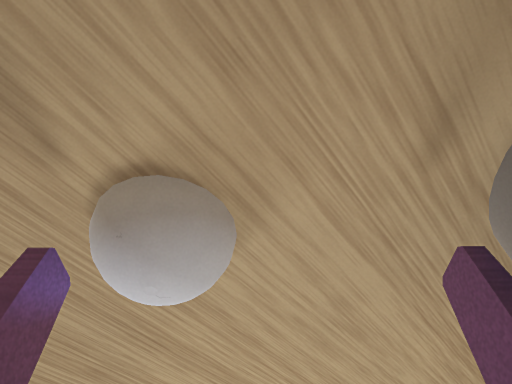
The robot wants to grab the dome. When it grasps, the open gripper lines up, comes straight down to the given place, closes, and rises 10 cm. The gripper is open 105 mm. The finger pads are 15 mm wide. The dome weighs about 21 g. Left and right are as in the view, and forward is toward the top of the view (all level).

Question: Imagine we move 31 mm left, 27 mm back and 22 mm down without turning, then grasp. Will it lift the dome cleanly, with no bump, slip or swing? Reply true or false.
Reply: true

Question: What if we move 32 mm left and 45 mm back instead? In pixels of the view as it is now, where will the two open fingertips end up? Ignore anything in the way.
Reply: (13, 347) and (314, 346)

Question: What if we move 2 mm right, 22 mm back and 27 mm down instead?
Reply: (117, 246) and (403, 245)
